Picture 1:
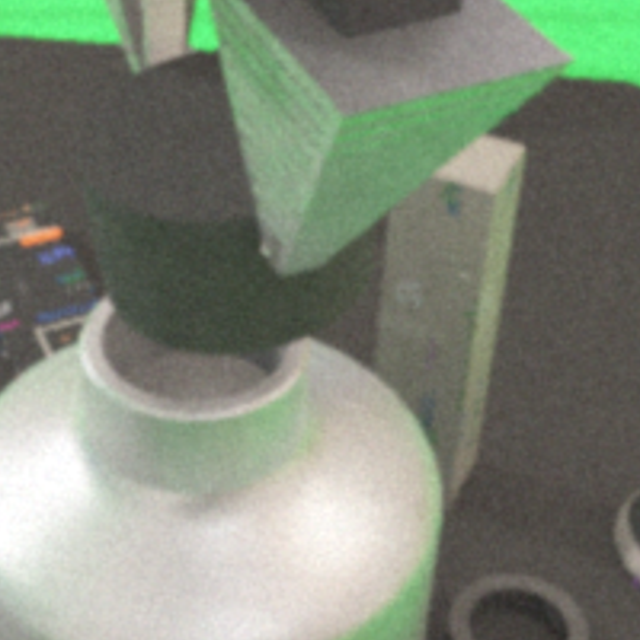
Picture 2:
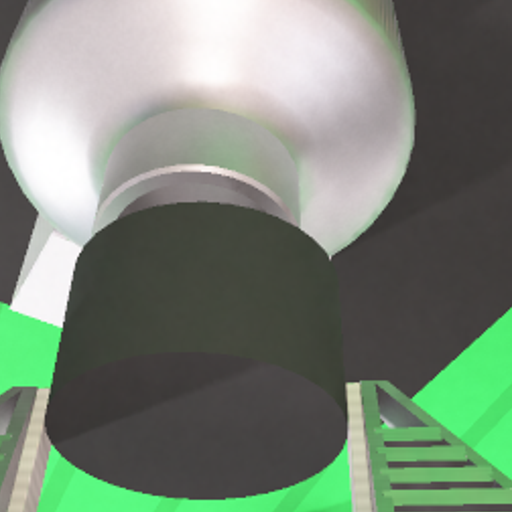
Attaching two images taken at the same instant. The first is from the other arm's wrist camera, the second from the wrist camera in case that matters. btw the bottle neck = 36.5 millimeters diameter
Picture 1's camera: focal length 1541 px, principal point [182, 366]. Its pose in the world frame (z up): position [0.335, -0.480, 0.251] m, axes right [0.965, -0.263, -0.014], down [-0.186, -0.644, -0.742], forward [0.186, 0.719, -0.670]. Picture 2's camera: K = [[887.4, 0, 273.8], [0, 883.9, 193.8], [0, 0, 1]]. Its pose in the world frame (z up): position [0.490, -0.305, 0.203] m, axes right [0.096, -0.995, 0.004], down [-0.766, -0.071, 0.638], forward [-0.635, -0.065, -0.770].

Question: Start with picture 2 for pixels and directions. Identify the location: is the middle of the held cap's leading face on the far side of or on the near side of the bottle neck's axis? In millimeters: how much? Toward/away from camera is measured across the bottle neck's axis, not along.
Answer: near side, 6 mm

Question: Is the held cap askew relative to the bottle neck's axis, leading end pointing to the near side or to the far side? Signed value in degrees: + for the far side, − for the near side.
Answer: -7
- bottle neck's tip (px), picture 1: [195, 337]
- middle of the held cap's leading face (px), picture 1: [238, 262]
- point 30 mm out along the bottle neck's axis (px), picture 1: [193, 182]
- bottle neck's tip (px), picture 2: [196, 250]
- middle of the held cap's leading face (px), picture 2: [206, 289]
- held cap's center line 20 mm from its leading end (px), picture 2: [199, 403]
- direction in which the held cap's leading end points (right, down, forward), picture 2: [0.00, -0.73, 0.69]
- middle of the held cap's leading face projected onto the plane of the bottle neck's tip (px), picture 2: [211, 223]
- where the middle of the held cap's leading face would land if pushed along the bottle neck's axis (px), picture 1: [237, 338]
